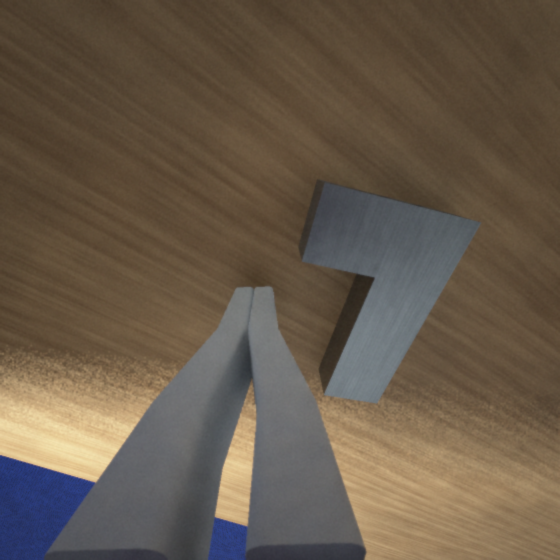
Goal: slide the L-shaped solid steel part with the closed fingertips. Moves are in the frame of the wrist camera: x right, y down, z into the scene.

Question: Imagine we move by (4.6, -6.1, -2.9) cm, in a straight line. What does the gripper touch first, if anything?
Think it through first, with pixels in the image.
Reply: Path of the gripper's tip: (255, 312) to (398, 122)
Height above the table: 0.8 cm to 0.8 cm
After 1.8 cm, a finger hits the L-shaped solid steel part at (302, 261).
Answer: The L-shaped solid steel part

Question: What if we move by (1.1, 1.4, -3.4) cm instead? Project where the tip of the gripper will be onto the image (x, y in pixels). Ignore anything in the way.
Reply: (283, 374)

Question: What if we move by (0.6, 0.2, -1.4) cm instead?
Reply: (268, 321)
